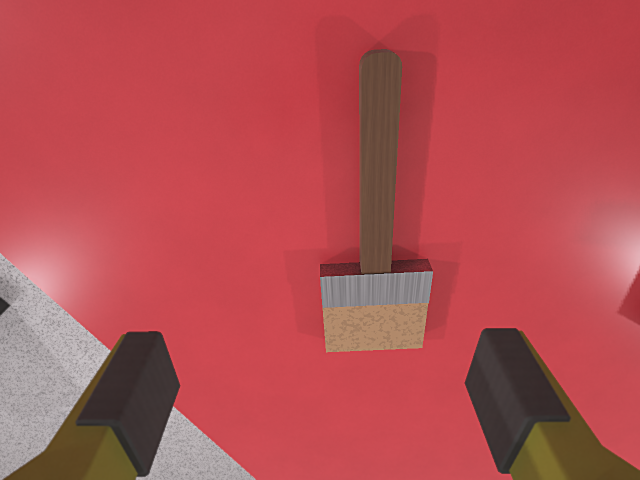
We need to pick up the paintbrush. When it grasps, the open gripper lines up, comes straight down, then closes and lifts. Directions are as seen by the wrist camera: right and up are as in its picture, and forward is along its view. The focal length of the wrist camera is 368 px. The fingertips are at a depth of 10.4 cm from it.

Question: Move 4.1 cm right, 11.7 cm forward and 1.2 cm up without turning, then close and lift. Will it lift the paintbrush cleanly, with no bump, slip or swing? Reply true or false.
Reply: false
